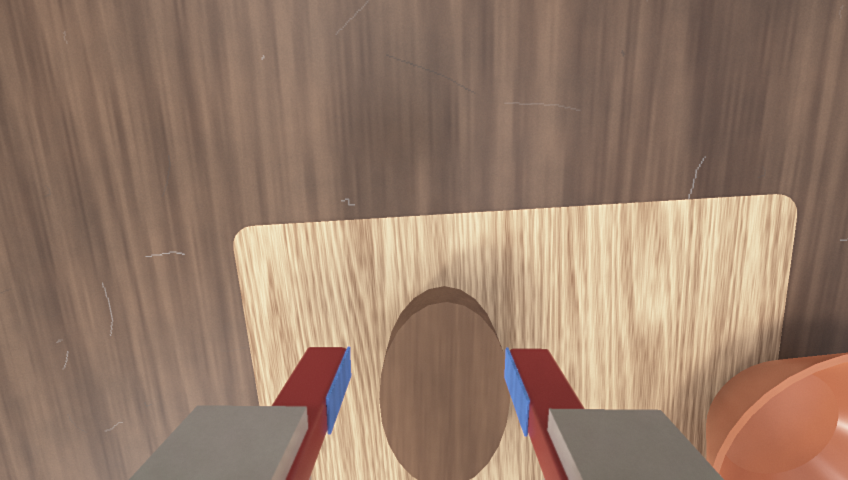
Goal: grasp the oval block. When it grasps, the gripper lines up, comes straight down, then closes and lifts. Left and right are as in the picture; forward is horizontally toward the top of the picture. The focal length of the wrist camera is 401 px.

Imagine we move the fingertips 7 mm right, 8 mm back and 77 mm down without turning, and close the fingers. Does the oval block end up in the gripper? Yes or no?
No
